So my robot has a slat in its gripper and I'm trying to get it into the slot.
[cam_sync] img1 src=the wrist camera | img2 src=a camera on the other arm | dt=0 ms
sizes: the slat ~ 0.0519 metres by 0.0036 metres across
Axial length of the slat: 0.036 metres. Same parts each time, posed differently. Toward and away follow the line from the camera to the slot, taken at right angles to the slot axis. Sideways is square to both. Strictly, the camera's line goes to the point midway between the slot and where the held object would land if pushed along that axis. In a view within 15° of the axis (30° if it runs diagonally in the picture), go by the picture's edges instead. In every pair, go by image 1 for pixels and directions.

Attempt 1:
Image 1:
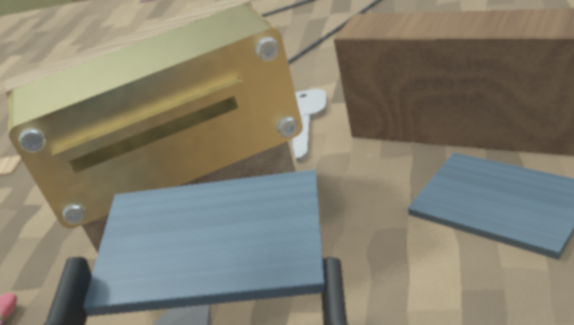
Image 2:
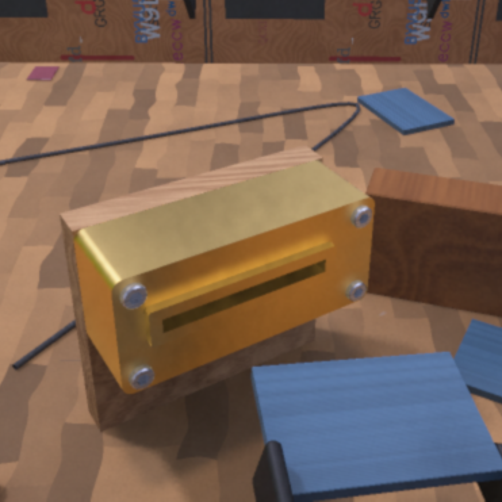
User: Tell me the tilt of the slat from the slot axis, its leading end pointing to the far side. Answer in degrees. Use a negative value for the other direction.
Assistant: -4
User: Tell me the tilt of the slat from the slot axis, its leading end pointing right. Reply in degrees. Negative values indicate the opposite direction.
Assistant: 22
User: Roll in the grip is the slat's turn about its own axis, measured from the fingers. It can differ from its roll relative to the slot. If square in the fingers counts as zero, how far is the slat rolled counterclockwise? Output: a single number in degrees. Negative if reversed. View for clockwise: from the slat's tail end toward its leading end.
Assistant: 9
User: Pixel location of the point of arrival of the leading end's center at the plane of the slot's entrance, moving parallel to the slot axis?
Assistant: (182,125)

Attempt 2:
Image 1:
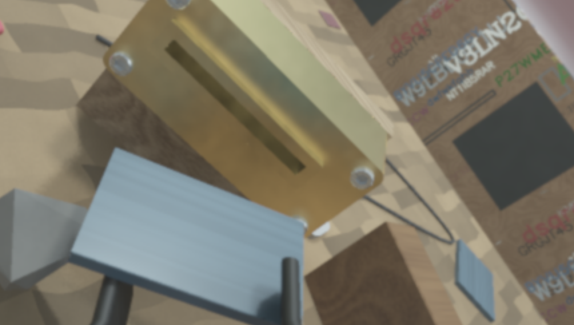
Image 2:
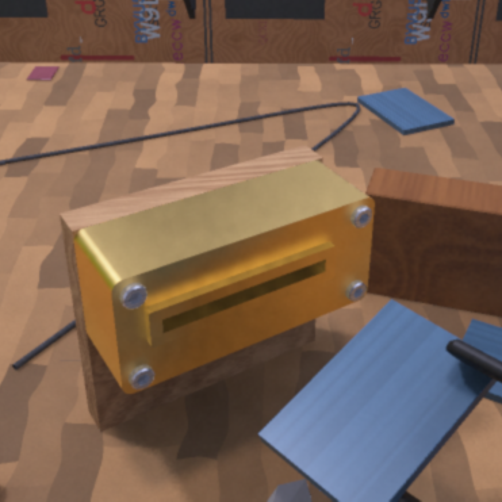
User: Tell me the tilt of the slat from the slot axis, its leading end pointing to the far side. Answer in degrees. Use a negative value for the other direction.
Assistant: -2
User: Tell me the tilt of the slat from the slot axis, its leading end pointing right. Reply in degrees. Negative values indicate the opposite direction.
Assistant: -11
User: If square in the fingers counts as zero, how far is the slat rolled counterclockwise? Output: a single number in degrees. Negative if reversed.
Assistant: -26
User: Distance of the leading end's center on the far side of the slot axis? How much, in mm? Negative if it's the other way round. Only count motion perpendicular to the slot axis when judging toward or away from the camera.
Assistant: 7.5
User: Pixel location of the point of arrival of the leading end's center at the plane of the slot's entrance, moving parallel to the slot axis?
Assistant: (240,137)
